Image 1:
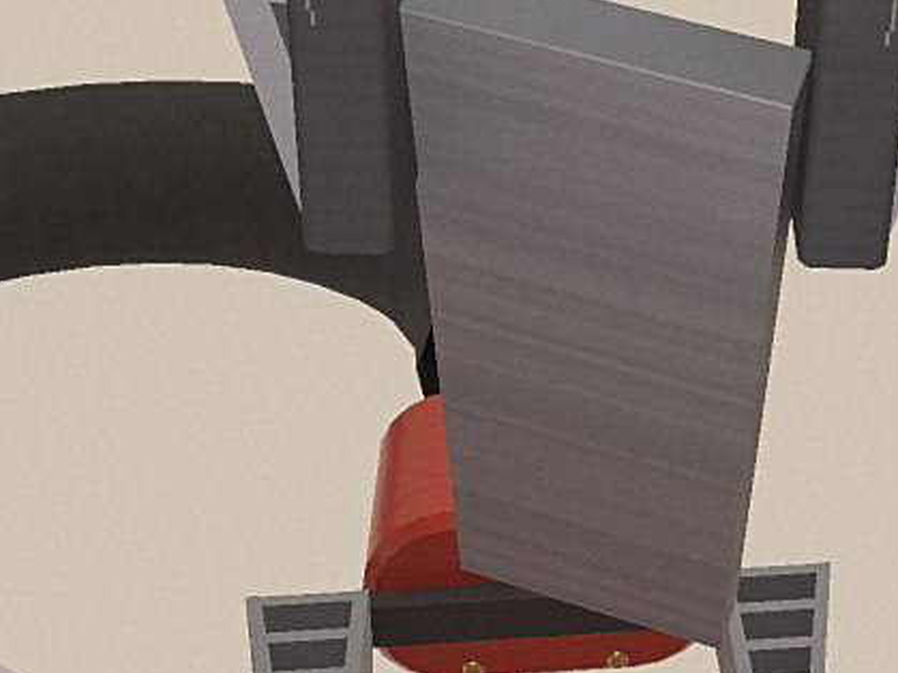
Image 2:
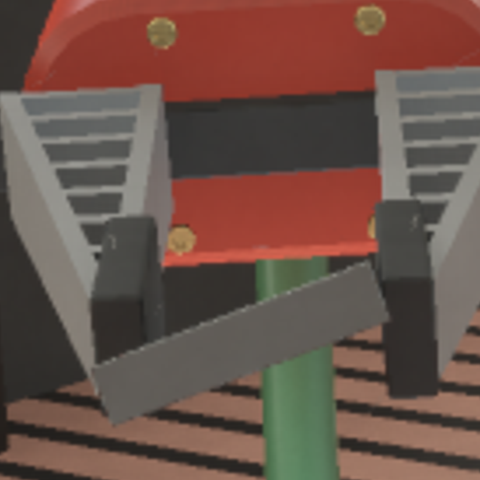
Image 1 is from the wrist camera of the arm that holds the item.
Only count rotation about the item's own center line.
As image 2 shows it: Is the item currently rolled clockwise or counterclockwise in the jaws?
Counterclockwise

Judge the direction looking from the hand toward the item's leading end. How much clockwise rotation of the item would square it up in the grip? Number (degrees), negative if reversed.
-17

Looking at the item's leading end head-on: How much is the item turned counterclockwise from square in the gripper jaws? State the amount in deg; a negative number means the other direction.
+17
